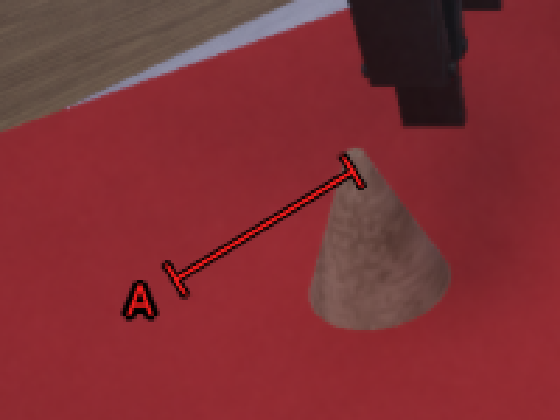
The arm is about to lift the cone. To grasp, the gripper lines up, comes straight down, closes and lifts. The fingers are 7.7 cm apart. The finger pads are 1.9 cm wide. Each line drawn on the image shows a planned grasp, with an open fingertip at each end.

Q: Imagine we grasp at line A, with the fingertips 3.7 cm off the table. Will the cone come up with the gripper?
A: No.
